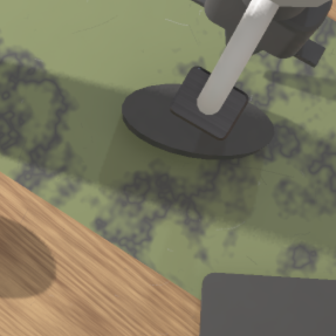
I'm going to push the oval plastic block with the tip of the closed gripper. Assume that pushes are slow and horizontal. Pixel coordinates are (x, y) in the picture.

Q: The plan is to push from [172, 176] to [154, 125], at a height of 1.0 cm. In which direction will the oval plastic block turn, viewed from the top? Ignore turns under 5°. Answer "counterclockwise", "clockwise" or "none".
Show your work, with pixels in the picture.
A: In the picture, it goes mostly up.
The center of mass is at [196, 122].
The push's line passes left of the center of mass.
Pushing up, left of the center of mass, turns it clockwise.
Answer: clockwise
